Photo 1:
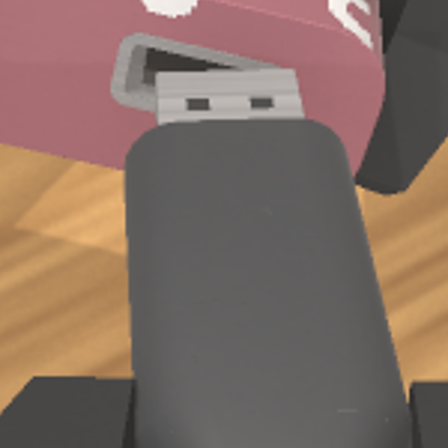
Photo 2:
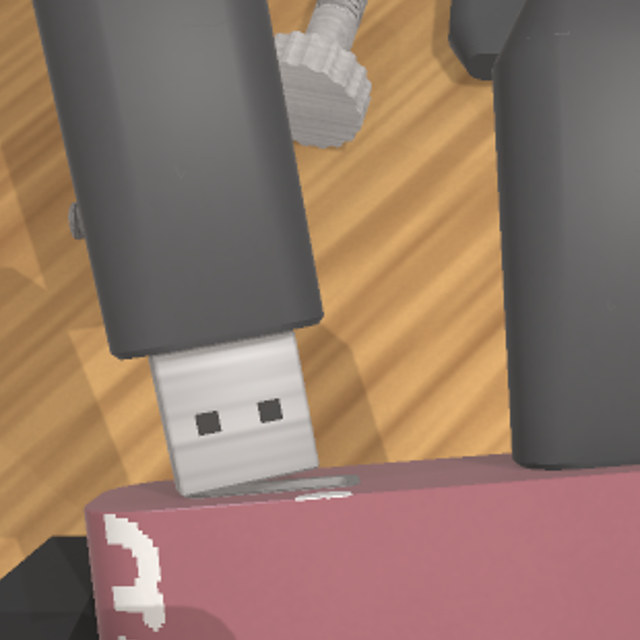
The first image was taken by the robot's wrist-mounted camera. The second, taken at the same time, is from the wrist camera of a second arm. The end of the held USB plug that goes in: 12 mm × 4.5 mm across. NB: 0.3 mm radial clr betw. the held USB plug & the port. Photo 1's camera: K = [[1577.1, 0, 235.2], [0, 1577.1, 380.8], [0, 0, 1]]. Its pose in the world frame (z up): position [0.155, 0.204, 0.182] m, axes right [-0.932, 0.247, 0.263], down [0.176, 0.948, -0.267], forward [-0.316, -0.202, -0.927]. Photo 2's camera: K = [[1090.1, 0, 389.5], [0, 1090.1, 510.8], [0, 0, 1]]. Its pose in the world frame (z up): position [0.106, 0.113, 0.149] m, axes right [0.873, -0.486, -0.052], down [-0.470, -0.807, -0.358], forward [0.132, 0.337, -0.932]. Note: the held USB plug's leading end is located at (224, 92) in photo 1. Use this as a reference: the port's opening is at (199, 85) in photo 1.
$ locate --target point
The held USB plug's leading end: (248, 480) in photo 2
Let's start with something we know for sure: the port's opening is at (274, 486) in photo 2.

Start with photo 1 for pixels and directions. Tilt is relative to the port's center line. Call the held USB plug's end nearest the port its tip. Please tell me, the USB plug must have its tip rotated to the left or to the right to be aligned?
To the right.
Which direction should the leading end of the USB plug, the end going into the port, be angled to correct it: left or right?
right
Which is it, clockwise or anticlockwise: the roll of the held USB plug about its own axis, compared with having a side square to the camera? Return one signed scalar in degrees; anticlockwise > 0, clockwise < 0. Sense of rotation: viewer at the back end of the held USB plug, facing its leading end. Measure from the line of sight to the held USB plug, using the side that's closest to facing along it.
-8
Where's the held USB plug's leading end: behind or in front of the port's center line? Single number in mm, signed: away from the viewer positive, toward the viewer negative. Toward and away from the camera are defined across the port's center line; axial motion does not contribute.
0.0
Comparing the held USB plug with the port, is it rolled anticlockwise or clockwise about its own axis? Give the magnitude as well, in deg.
anticlockwise, 13°
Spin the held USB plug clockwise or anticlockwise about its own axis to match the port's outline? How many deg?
clockwise, 13°
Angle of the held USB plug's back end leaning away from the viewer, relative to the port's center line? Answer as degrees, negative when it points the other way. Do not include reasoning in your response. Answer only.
-1
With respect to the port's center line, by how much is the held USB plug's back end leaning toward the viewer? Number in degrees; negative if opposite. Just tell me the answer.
1
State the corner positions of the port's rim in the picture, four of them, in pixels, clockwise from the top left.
(133, 43), (276, 76), (261, 125), (122, 93)
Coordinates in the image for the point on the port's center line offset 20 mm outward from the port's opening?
(187, 220)
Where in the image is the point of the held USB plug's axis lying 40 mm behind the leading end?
(268, 398)
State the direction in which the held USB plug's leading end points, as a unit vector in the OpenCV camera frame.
[-0.08, -0.65, 0.75]
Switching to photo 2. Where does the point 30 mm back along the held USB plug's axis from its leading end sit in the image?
(175, 119)
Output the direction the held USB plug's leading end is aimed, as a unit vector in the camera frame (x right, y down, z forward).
[0.17, 0.96, 0.21]
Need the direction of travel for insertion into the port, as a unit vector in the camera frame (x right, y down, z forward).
[0.07, 0.98, 0.17]
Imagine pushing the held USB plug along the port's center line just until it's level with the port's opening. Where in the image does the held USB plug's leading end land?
(249, 489)
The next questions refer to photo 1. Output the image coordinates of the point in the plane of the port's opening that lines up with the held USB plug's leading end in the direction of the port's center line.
(225, 87)
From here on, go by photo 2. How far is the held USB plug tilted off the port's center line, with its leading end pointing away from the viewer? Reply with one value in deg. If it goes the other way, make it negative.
2
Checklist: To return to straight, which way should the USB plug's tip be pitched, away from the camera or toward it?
The tip should be pitched 2° toward the camera.
